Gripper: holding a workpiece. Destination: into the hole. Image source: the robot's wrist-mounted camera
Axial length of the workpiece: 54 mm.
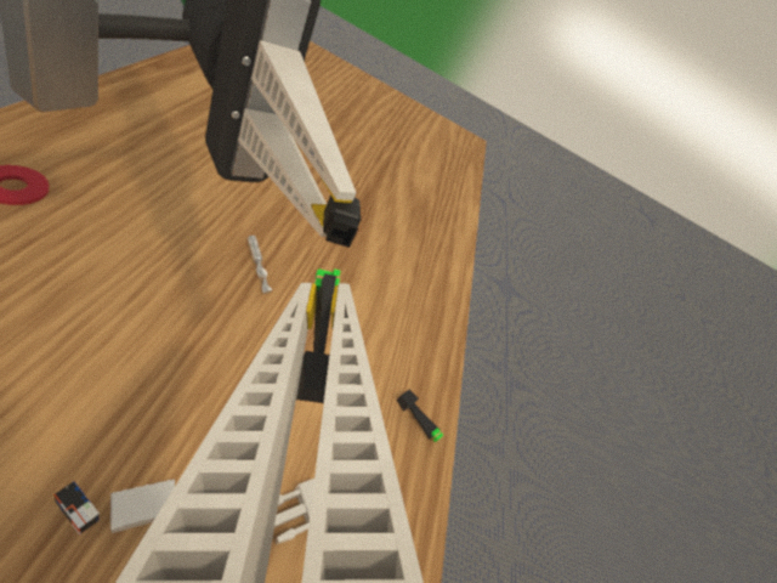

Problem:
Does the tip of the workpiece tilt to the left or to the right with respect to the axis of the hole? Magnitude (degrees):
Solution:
3.7 deg right
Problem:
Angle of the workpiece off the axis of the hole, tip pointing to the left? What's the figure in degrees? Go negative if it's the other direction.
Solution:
-3.7
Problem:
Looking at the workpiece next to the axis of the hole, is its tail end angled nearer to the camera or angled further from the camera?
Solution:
Further
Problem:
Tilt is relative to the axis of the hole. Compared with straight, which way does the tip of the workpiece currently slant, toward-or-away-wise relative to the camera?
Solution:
Toward the camera
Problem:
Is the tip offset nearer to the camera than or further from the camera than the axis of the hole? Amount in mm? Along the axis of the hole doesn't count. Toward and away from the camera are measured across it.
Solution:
3.4 mm further
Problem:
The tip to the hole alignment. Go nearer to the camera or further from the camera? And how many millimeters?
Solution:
3.4 mm nearer
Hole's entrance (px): (341, 234)
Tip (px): (327, 273)
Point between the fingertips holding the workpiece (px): (325, 292)
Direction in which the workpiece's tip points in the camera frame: [0.02, -0.83, 0.56]
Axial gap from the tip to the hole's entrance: 23.2 mm
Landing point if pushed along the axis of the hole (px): (328, 240)
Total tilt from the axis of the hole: 13.6 deg
